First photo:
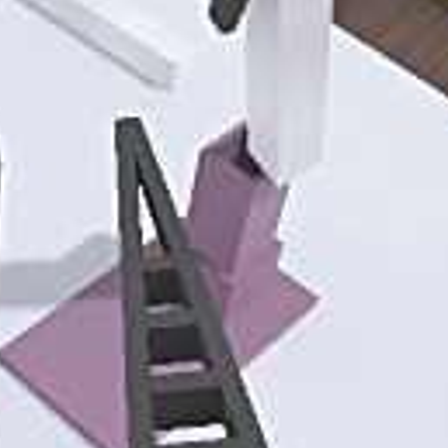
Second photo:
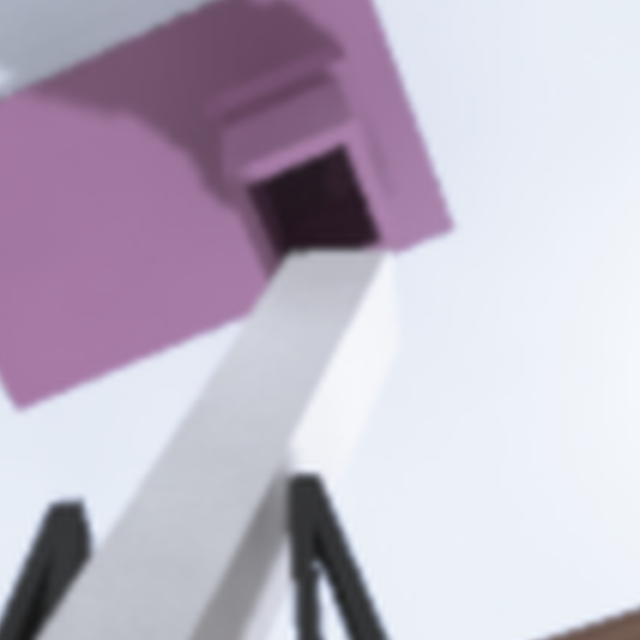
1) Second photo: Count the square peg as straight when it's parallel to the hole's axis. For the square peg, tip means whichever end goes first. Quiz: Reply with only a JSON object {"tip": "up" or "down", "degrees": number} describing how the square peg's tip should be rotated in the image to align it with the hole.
{"tip": "down", "degrees": 7}
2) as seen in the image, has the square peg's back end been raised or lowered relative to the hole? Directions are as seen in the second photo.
it's been lowered.
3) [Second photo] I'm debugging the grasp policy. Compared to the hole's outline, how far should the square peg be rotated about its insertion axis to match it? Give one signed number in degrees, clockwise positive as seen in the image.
-16°
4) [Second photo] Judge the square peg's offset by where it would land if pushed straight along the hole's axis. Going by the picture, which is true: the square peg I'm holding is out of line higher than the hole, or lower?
lower
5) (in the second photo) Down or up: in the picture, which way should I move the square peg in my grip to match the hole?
up
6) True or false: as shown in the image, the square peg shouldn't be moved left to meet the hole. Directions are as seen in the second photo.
False
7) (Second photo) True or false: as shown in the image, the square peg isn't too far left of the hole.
True
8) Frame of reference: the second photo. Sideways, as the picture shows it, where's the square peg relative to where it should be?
Too far right
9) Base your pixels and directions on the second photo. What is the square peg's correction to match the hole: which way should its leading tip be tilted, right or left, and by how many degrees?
Left, 16 degrees
